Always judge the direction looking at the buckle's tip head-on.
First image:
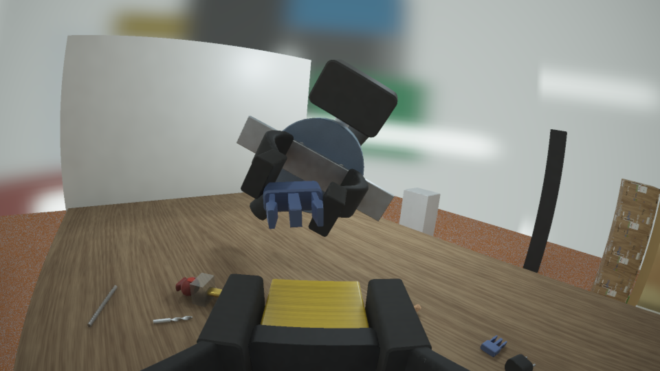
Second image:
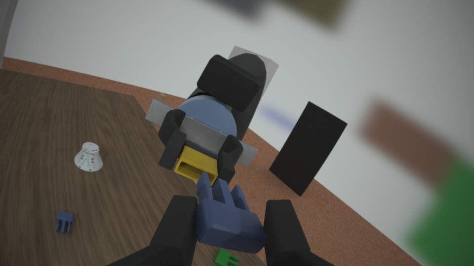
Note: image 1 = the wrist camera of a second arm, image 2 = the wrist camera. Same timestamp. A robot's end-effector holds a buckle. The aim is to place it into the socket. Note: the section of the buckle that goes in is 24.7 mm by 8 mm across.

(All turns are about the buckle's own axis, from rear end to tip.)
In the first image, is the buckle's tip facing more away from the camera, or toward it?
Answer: toward

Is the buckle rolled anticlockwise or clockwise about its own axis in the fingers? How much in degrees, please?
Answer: 29 degrees anticlockwise

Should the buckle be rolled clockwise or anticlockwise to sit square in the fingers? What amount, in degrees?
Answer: 29 degrees clockwise
